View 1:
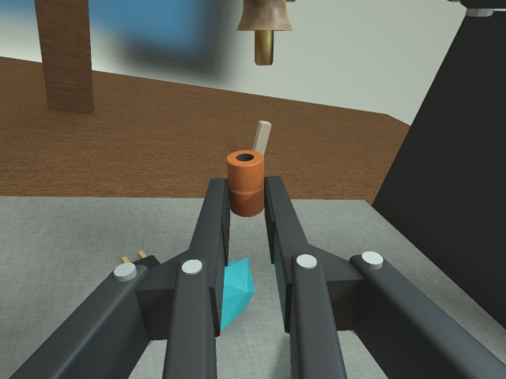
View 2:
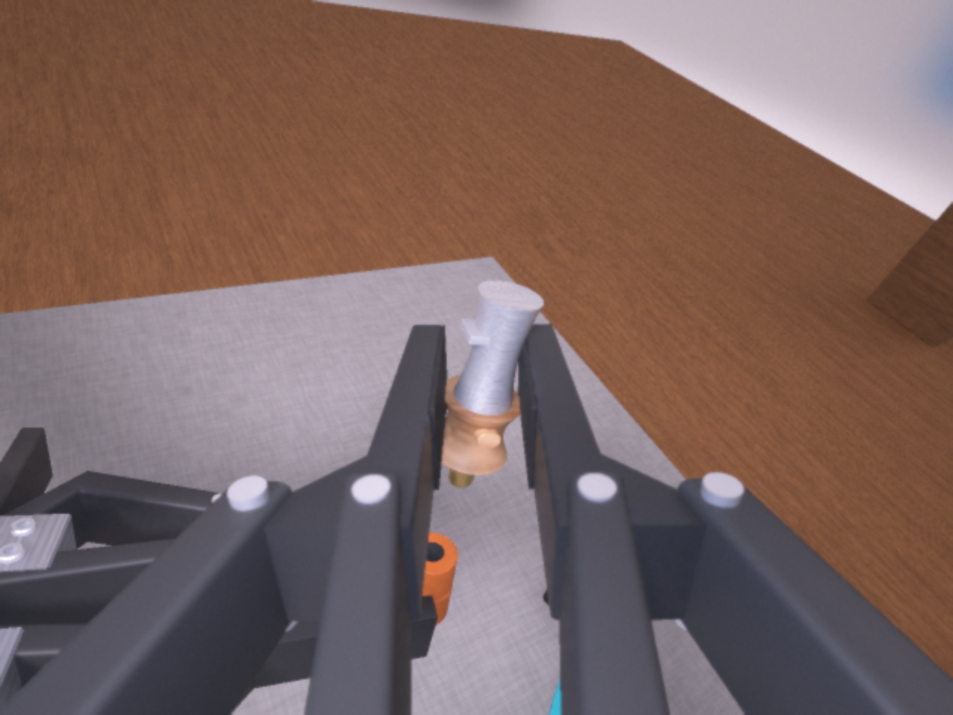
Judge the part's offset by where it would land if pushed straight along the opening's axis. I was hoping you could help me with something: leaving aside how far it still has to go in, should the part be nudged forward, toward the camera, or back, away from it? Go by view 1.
forward
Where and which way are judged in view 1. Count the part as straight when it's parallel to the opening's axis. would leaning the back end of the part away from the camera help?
no
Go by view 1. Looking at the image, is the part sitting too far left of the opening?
No
